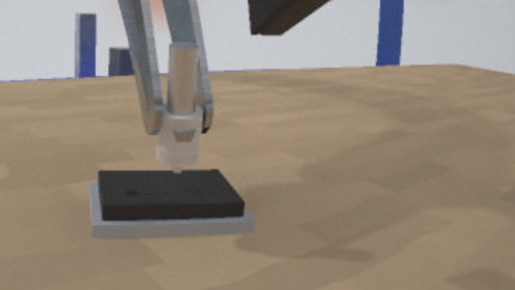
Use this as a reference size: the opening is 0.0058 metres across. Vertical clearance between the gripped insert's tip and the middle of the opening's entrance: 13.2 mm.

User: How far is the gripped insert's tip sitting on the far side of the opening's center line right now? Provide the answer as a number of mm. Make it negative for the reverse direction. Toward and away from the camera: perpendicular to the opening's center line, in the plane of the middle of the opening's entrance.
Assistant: -10.8
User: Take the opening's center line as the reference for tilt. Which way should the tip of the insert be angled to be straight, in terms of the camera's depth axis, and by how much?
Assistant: Toward the camera, 11°
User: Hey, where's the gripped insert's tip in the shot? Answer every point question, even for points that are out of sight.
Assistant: (176, 170)
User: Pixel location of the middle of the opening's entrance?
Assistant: (133, 193)
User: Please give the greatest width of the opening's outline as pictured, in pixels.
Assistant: 16
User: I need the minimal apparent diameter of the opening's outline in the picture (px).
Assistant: 6
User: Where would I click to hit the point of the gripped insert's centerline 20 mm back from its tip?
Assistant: (180, 116)
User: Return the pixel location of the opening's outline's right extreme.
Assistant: (140, 193)
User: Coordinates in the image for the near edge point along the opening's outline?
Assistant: (132, 196)
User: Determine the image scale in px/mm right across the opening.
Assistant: 2.7
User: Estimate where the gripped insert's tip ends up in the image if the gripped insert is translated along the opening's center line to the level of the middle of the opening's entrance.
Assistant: (174, 206)
